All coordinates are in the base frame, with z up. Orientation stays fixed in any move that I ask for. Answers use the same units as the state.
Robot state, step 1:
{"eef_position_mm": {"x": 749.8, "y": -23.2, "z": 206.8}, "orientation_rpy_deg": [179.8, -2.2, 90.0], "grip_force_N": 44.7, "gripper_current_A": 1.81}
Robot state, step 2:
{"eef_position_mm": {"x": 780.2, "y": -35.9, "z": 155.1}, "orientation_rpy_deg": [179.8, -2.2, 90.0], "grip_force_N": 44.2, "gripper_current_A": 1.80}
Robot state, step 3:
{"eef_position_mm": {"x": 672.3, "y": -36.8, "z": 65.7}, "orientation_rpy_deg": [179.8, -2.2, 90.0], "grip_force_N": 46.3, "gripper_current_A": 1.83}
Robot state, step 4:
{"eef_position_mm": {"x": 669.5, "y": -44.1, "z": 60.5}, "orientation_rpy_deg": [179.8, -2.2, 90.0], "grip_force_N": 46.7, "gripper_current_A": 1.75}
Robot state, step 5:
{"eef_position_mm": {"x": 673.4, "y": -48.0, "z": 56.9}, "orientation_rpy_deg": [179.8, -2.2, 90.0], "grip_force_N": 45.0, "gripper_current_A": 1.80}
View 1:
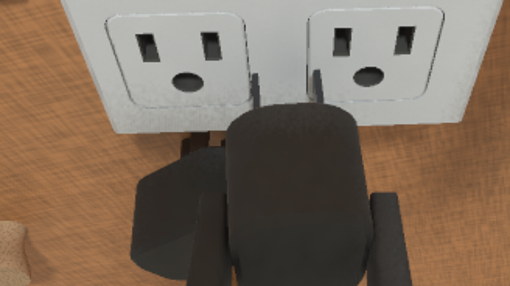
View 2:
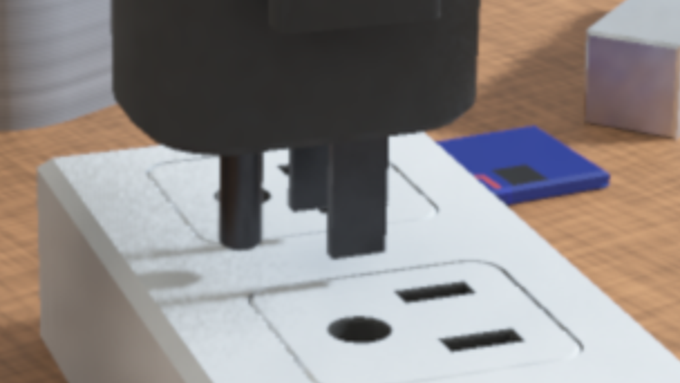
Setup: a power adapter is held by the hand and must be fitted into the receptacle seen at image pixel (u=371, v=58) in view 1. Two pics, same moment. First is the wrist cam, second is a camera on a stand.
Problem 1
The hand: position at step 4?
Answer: {"x": 669.5, "y": -44.1, "z": 60.5}
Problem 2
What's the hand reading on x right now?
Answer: 673.4 mm
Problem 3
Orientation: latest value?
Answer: [179.8, -2.2, 90.0]
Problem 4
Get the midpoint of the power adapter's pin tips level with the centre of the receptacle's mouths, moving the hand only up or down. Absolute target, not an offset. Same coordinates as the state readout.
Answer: {"x": 673.4, "y": -48.0, "z": 53.6}
